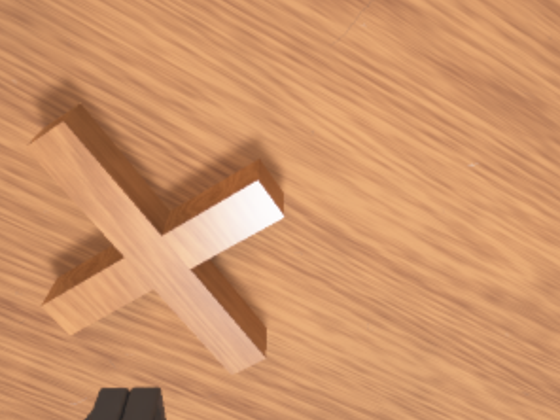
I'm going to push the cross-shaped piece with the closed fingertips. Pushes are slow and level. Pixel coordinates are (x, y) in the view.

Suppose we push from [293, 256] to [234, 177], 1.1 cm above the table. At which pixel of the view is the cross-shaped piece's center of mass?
[162, 249]

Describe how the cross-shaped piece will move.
It slides, and turns counterclockwise by about 25° (seen from above).
